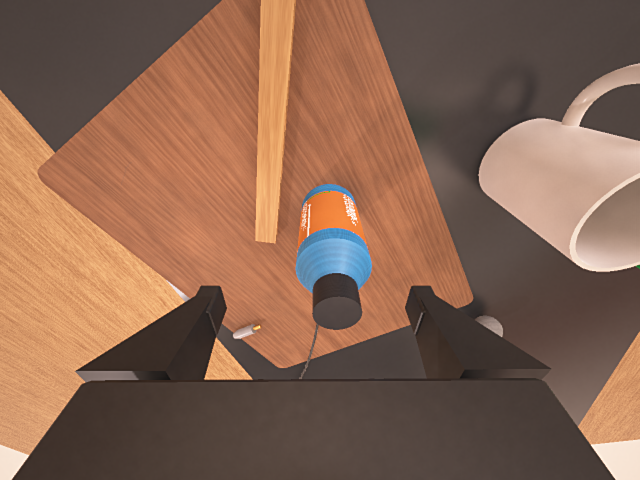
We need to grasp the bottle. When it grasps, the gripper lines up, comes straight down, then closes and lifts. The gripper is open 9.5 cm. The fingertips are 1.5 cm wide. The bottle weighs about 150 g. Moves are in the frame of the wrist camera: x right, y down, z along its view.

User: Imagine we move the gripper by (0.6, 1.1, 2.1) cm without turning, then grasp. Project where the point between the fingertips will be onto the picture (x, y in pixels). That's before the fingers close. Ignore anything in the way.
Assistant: (327, 307)

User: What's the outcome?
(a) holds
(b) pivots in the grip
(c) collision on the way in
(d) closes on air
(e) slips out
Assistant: a

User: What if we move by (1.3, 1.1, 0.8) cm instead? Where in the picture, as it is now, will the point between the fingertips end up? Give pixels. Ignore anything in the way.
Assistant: (340, 314)

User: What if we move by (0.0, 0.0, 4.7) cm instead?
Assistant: (317, 282)
